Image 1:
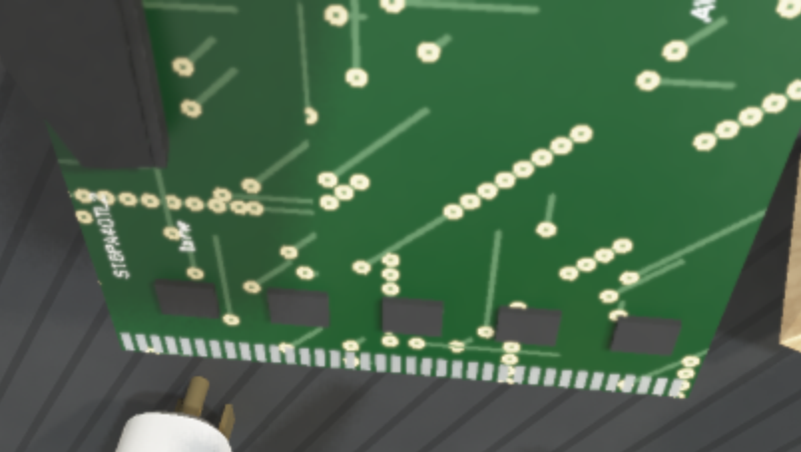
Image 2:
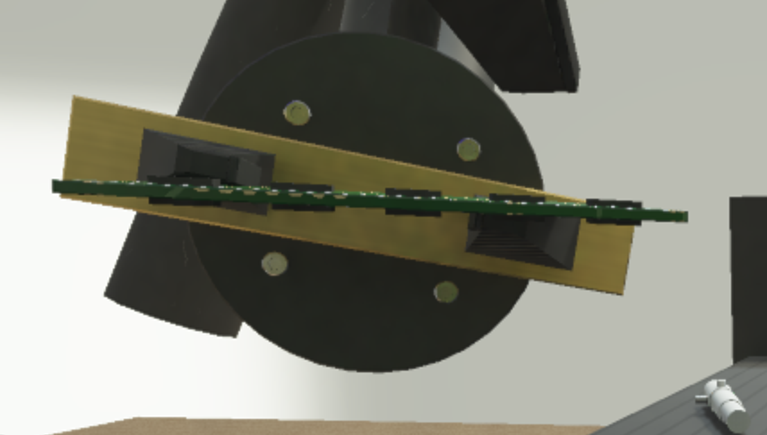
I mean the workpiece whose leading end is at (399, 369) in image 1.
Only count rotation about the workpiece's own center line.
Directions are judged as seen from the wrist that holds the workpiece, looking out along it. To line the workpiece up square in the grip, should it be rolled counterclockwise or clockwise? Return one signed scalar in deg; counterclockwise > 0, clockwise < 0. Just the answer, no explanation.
8.6
